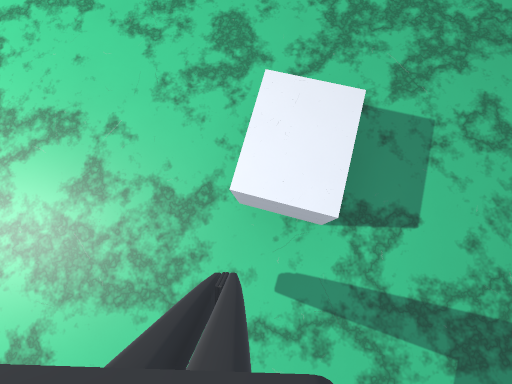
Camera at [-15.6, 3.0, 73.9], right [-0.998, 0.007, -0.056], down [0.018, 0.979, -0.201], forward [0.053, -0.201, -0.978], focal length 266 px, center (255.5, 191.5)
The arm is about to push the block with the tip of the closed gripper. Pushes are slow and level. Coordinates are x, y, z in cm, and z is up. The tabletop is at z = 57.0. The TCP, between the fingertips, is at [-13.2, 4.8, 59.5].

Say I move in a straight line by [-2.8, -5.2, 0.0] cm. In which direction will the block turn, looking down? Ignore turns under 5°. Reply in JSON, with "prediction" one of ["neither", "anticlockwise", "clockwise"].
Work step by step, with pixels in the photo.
The push goes from [225, 282] to [277, 183].
In the photo, it goes mostly up.
The center of mass is at [295, 153].
The push's line passes through the center of mass.
Pushing up, through the center of mass, slides it with almost no turn.
Answer: {"prediction": "neither"}

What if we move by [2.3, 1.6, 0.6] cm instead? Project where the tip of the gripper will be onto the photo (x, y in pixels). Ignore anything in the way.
[176, 318]

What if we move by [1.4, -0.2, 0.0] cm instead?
[200, 277]

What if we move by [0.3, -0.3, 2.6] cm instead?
[209, 283]

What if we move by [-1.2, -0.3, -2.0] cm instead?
[251, 272]

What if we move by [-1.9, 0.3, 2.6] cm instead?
[259, 298]

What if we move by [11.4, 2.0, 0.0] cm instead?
[9, 321]

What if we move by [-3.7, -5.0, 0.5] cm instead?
[294, 184]
